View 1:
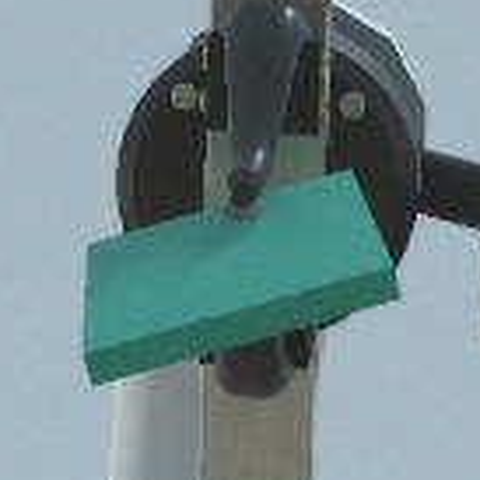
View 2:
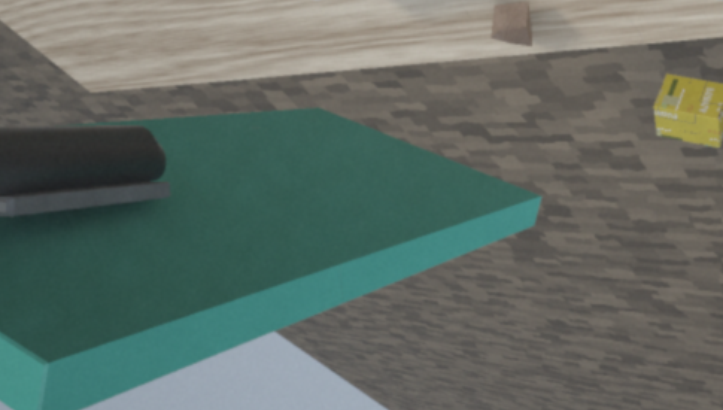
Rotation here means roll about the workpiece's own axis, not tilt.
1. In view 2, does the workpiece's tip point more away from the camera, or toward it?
away

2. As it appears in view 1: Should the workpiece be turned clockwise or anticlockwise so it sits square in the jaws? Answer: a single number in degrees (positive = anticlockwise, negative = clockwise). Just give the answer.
-18

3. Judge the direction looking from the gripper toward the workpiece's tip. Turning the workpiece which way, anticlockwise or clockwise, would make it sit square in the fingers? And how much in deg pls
anticlockwise, 18°

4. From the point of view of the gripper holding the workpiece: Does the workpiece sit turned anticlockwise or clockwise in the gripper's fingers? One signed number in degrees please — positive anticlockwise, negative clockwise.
-18
